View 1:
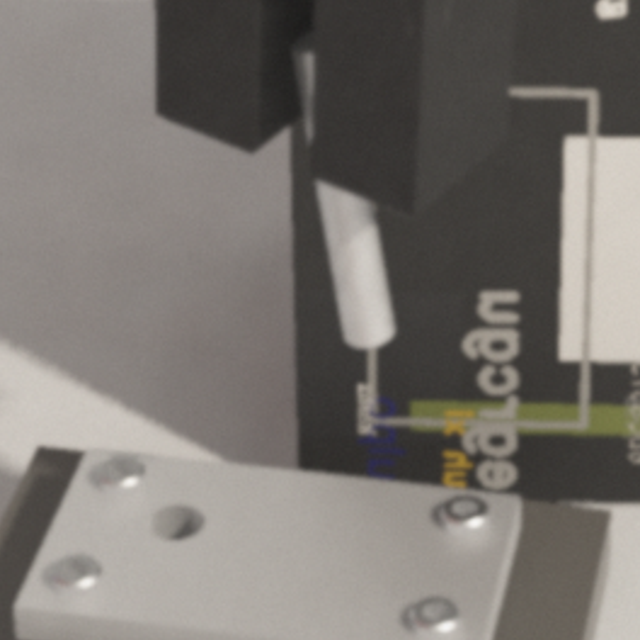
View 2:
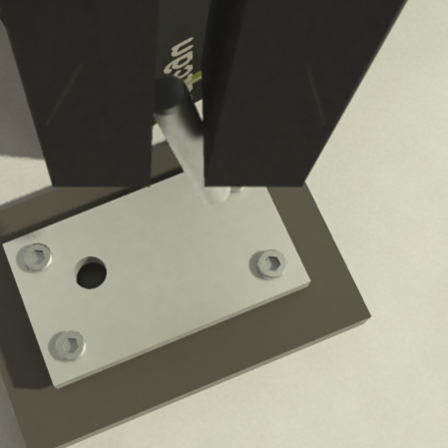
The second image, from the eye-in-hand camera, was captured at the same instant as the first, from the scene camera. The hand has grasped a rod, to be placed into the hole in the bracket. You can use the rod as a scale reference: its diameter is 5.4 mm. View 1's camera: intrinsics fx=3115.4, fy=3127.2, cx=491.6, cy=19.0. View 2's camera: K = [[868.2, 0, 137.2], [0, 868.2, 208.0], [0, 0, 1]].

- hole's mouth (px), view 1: [176, 522]
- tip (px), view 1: [370, 338]
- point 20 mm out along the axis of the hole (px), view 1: [169, 377]
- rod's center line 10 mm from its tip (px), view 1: [355, 254]
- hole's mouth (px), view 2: [90, 272]
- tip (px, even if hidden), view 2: [214, 189]
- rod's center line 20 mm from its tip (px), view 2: [189, 140]
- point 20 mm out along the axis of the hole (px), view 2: [77, 245]
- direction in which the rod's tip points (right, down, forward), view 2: [0.25, 0.31, 0.92]
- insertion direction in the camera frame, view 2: [0.06, 0.30, 0.95]
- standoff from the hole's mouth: 30 mm
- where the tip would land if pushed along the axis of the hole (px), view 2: [209, 240]
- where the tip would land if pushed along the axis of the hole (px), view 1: [372, 562]

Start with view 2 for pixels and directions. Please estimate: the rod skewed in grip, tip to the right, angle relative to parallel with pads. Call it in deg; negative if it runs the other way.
+14

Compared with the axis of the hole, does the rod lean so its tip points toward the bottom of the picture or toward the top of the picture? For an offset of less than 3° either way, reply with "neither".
neither

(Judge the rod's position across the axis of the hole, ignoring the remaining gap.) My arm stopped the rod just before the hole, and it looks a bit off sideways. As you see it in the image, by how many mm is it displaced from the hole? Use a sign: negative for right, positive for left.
-23 mm

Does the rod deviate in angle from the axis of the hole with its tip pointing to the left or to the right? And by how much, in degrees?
right, 11°

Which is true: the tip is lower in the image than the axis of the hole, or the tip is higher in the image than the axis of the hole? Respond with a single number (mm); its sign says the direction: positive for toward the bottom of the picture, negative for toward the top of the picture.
-6

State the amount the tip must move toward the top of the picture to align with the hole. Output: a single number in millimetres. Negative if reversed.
-6

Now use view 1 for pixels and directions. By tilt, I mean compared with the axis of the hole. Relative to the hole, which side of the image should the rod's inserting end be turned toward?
Left
